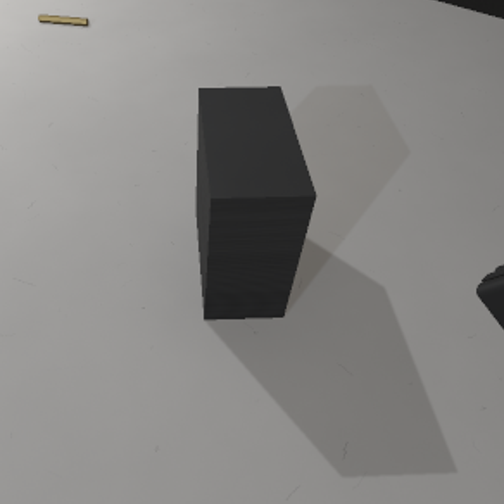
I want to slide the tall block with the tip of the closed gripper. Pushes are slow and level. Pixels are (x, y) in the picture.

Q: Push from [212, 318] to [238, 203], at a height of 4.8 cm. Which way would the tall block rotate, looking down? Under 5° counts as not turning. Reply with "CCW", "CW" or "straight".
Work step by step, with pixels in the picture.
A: In the picture, it goes mostly up.
The center of mass is at [241, 204]. Projected to the push's height, it's at [245, 174].
The push's line passes through the center of mass.
Pushing up, through the center of mass, slides it with almost no turn.
Answer: straight
